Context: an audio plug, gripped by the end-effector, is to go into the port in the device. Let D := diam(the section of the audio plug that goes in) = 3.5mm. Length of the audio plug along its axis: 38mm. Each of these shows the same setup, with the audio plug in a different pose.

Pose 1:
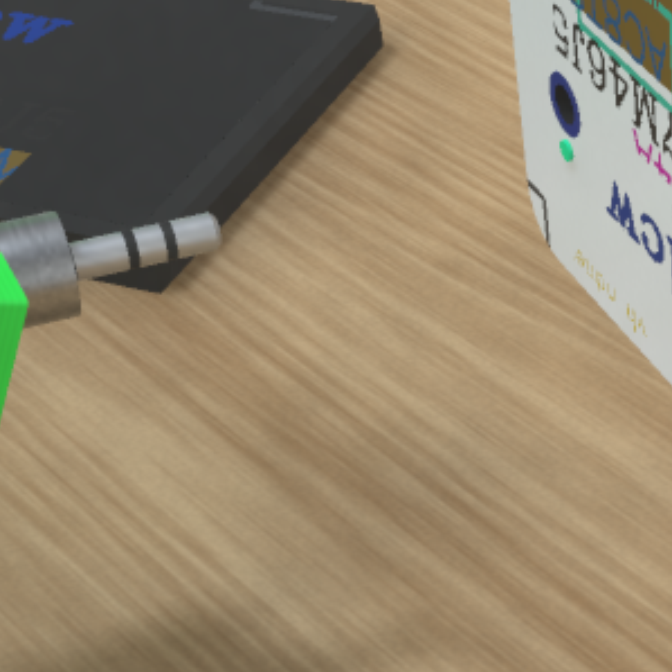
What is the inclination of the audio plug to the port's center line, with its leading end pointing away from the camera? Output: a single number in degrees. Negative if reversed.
-0.6

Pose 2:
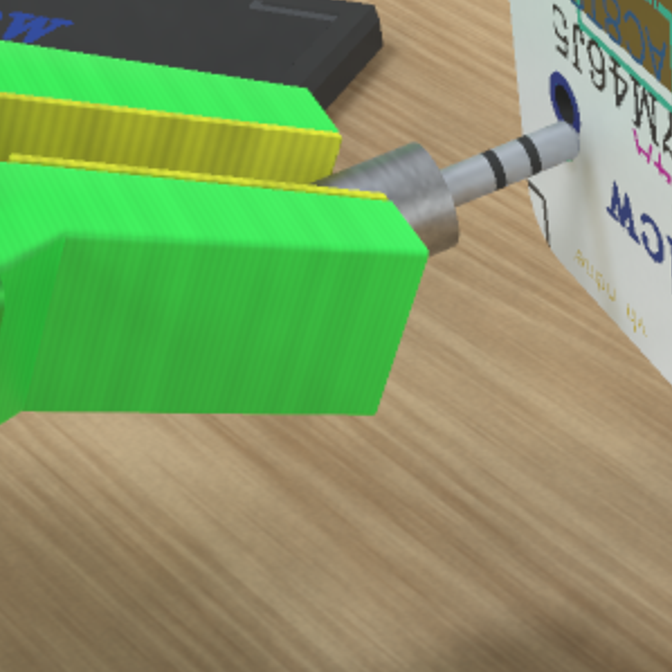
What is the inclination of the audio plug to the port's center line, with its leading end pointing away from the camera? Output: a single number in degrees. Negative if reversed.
0.9

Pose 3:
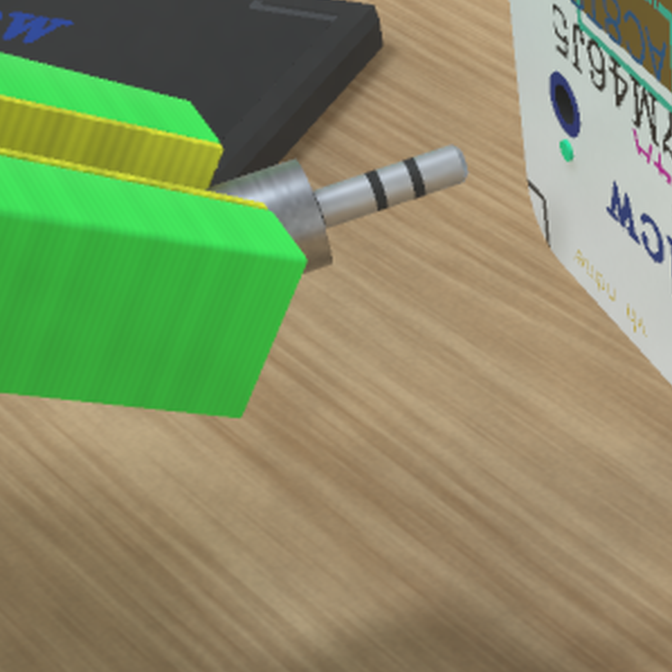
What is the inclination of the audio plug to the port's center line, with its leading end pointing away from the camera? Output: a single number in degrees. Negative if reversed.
-7.0

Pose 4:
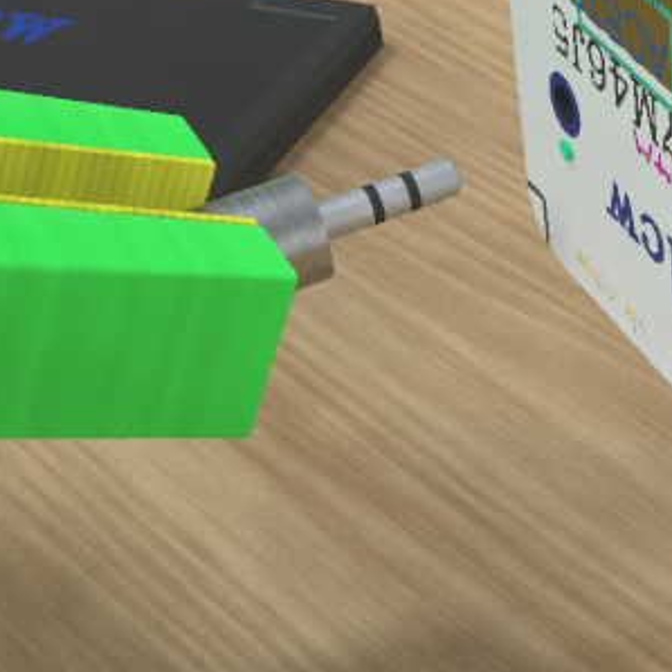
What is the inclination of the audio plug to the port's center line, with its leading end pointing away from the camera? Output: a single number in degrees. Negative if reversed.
-0.4
